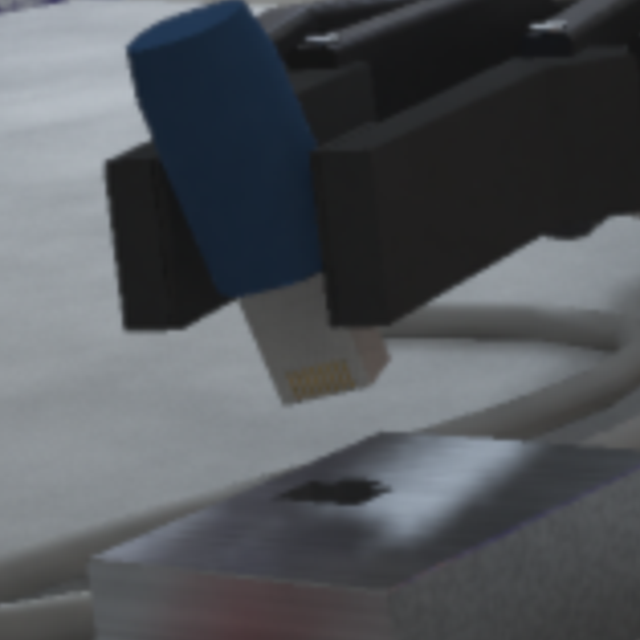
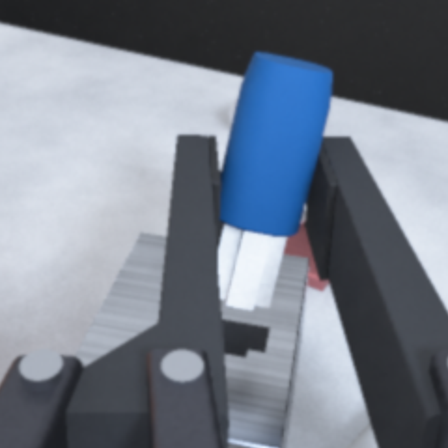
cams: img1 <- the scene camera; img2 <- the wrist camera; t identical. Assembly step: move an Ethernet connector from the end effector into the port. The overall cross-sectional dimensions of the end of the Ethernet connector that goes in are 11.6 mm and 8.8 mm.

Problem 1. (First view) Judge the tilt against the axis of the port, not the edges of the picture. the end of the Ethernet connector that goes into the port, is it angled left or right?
right

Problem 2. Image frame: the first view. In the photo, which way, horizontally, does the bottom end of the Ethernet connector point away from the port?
Right

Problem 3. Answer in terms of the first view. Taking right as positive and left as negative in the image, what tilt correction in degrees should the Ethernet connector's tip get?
-16°

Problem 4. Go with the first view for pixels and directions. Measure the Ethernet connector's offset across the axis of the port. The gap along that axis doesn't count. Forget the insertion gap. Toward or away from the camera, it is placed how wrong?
Too far away from the camera

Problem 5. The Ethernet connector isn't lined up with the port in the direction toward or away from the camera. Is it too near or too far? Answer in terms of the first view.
Too far

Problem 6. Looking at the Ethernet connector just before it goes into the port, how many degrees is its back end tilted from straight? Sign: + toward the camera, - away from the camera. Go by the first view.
+6°

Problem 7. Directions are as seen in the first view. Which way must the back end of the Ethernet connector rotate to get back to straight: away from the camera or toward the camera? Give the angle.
Away from the camera, 6°

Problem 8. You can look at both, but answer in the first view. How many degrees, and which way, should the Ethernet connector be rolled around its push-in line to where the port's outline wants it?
14° clockwise.

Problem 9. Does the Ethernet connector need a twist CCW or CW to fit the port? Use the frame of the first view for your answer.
It needs a 14° twist CW.

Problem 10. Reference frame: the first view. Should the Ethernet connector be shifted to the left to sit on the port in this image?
Yes

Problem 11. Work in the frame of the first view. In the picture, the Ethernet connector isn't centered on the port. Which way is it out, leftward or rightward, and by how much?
Rightward, 2 mm

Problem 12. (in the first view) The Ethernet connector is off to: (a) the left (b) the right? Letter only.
b
